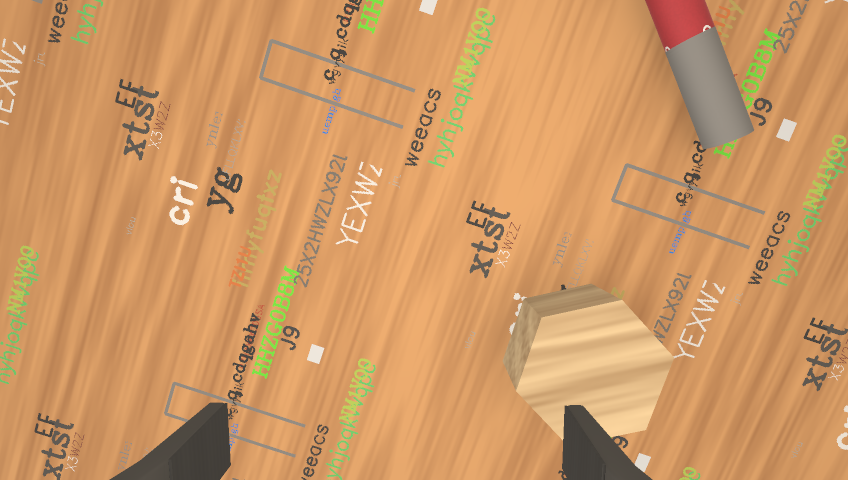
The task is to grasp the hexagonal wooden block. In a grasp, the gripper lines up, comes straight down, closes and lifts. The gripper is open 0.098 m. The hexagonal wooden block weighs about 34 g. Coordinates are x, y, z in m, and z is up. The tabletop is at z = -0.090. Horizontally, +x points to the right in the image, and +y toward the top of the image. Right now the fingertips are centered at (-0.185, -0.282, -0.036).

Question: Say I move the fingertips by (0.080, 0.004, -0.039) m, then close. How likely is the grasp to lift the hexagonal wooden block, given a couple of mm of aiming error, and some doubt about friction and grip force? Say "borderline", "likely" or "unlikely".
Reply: likely

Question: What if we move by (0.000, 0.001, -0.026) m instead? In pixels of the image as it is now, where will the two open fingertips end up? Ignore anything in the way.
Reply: (266, 386) and (538, 388)

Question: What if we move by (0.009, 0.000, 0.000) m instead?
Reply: (261, 434) and (595, 437)

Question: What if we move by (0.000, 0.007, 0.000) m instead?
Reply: (228, 413) and (564, 415)
